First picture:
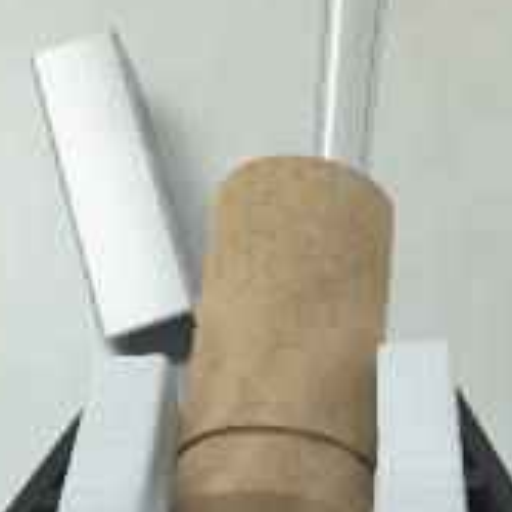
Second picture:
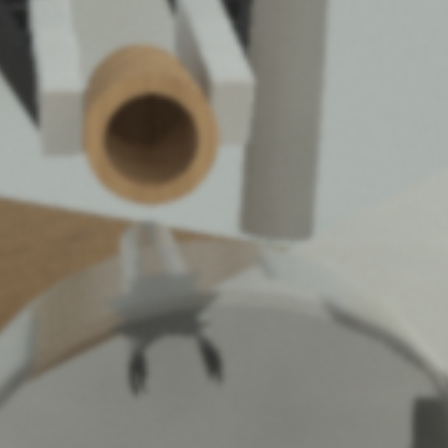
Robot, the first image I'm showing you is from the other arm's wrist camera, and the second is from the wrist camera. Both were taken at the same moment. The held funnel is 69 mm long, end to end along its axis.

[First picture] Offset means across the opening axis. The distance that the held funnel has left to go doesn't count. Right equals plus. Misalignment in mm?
3.0 mm
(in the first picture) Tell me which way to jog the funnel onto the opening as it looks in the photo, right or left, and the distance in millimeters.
Left, 3.0 millimeters
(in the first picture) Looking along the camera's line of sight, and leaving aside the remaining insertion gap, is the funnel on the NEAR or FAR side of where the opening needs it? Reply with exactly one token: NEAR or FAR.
FAR
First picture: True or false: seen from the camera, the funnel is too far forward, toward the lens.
False
